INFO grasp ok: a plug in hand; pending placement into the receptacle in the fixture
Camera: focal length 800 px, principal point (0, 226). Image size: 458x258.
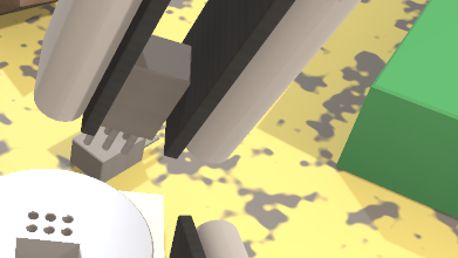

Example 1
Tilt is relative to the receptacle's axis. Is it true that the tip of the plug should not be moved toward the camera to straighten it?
No
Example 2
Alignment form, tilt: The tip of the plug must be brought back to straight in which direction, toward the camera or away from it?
The tip must be brought back 11° toward the camera.
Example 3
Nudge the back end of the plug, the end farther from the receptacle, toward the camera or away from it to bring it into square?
Away from it
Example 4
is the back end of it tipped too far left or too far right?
right
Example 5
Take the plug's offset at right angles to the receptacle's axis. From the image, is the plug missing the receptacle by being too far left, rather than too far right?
No
